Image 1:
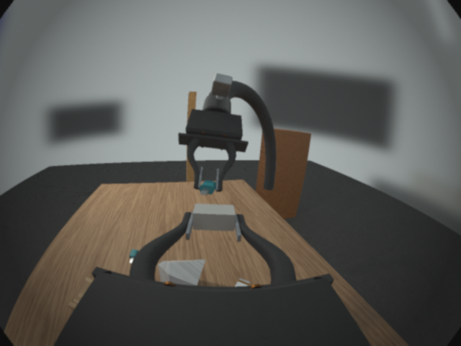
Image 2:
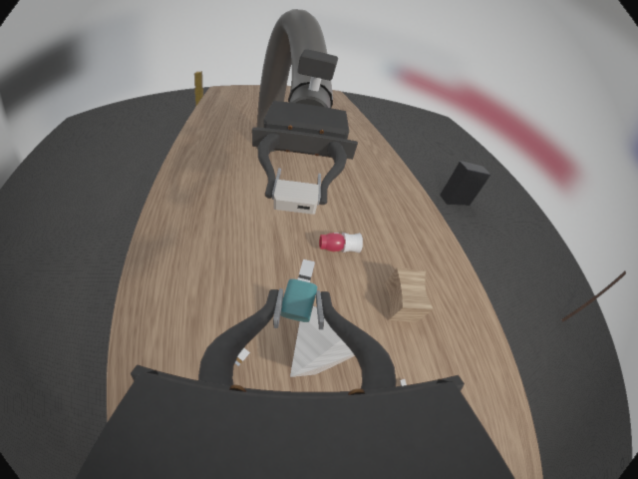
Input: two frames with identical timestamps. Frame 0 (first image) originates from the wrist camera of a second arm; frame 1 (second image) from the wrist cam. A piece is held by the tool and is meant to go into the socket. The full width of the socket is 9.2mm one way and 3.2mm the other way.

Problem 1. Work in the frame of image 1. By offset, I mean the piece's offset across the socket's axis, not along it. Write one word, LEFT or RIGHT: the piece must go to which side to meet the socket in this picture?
RIGHT
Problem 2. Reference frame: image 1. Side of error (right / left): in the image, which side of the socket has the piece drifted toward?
Left
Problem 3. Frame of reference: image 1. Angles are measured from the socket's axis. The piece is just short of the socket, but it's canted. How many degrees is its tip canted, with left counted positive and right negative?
+10°
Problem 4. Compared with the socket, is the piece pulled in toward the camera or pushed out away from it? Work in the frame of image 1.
Pushed out
